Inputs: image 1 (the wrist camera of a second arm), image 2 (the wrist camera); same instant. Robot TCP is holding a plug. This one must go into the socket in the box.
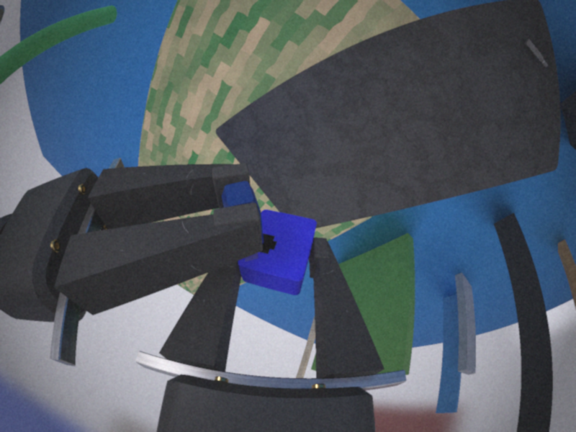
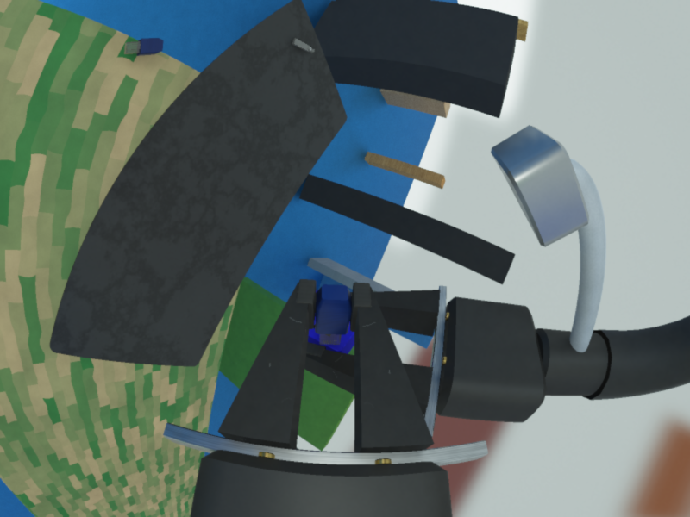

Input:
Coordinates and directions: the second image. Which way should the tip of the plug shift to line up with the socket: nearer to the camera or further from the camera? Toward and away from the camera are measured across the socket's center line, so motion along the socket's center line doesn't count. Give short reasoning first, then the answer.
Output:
The second image: tip at (329, 339), socket at (324, 327)
The first image: tip at (249, 250), socket at (265, 243)
Let g be the gap along the axis, d the offset away from the second image's camera, and s the offset to the right in the second image
s ≈ 3.3 mm
In the second image it looks -6.9 mm out along the axis: 0.6 g + 0.8 d - 0.01 s = -6.9
In the first image it looks -8.4 mm across the axis (right is positive): 0.98 d + 0.18 s = -8.4
Solving: g = 0.8 mm, d = -9.2 mm
Answer: Further

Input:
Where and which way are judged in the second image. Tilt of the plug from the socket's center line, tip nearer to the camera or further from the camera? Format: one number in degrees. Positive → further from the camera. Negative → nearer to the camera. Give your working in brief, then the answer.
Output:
If it were straight, the plug would be seen about 35° from end-on
It's seen about 33° from end-on
Its back end leans 35 - 33 = 2° nearer to the camera, so its tip points further from the camera
Answer: +2

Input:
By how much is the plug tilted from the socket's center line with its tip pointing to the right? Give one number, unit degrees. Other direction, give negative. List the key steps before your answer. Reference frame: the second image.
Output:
Tip at (329, 339)
30 mm back along its center line: (333, 306)
If it were straight, that would be at (330, 305)
The difference has a component of 2.4 px to the right
At about 2.02 px/mm, that's 2.4 / 2.02 = 1.2 mm
Its back end leans asin(1.2 / 30) = 2° that way, so its tip points to the left
Answer: -2

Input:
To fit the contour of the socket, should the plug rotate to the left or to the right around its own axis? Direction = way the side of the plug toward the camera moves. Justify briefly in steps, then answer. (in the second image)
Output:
Across its tip, its midline runs from (319, 339) to (339, 340)
Matched to the socket, that would run from (321, 335) to (337, 344)
So it's rolled about 34° to the right
Answer: Left

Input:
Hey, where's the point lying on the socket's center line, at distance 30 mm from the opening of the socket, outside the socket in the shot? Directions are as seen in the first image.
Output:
(262, 201)

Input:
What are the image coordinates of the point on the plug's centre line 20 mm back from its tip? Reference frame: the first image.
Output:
(244, 226)

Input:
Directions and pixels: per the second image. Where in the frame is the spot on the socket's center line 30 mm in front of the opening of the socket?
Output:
(324, 293)

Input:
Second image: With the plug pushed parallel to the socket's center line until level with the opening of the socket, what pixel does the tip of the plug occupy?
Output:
(329, 340)

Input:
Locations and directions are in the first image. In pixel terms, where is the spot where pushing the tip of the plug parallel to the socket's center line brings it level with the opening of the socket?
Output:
(249, 251)
